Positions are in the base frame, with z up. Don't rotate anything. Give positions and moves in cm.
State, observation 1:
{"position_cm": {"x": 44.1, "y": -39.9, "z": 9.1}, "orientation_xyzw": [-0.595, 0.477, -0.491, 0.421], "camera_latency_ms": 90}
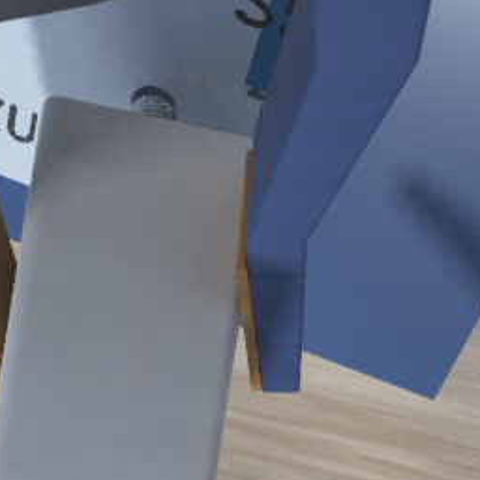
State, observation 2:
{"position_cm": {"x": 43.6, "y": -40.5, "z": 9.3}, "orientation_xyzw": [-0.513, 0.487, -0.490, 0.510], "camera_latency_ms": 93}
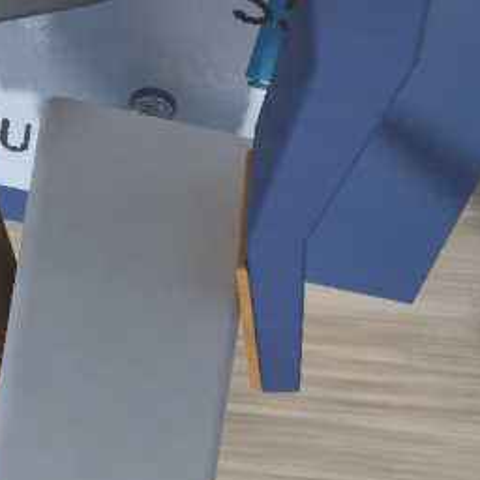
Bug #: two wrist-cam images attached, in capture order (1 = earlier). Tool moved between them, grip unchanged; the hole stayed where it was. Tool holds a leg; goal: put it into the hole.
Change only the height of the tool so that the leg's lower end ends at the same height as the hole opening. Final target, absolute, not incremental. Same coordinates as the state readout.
{"x": 43.6, "y": -40.5, "z": 9.2}
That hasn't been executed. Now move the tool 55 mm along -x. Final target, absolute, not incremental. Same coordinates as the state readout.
{"x": 38.1, "y": -40.5, "z": 9.3}
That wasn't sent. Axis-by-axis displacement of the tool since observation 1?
{"x": -0.5, "y": -0.6, "z": 0.2}
